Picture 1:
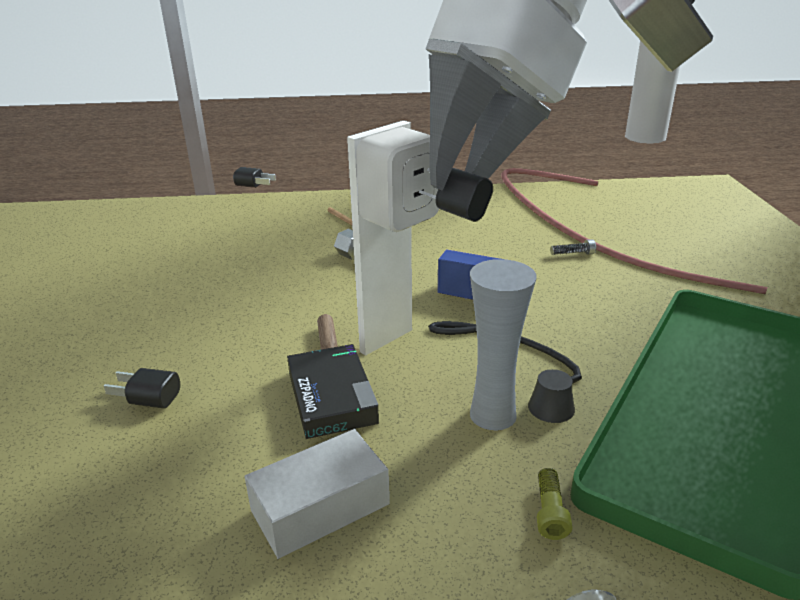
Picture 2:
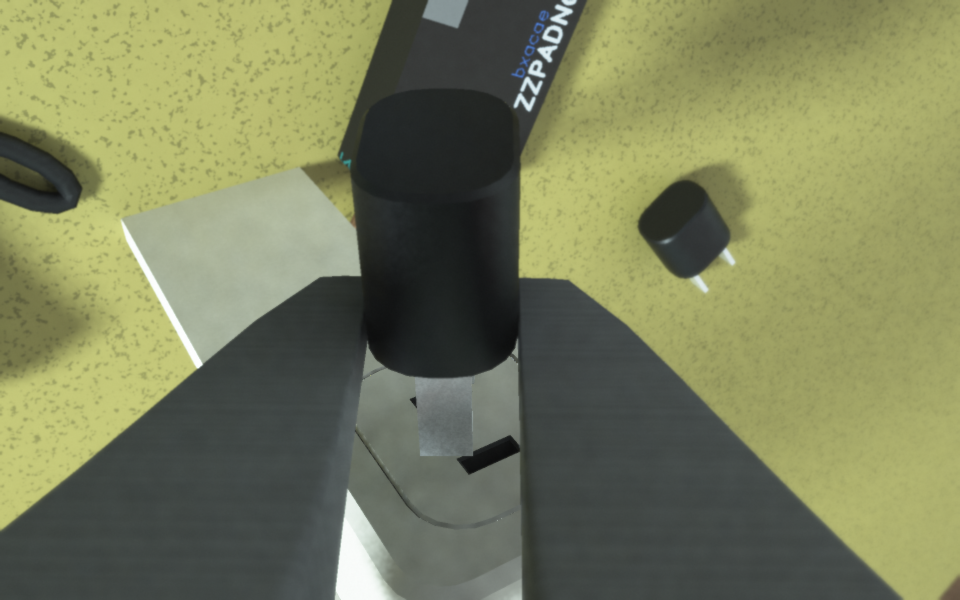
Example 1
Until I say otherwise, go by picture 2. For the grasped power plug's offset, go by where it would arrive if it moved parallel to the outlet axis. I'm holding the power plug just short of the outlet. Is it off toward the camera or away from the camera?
It's off toward the camera.

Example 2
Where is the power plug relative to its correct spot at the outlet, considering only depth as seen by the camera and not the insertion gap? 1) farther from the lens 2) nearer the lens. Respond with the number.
2

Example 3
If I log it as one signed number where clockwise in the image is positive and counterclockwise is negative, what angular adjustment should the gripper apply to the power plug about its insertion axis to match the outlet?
-31°

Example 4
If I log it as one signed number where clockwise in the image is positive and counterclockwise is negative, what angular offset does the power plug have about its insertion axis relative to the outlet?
31°

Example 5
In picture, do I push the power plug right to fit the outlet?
Yes

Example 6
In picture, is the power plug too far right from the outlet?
No

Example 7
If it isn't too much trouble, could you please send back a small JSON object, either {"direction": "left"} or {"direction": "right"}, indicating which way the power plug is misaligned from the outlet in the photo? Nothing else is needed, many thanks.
{"direction": "left"}
